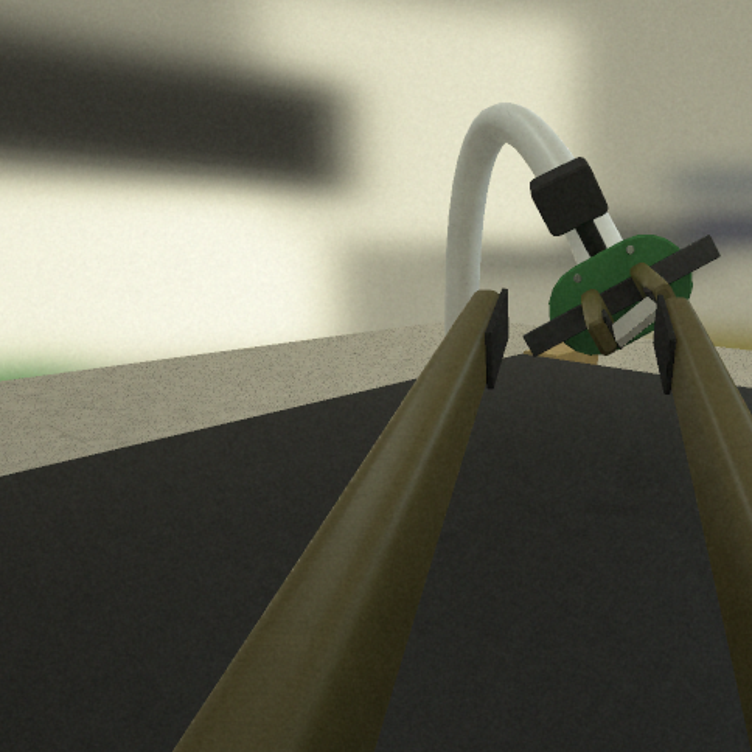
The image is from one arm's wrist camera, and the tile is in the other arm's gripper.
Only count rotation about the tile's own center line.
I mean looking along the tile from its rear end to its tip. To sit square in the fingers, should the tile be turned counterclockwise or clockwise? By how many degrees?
Counterclockwise, 11 degrees
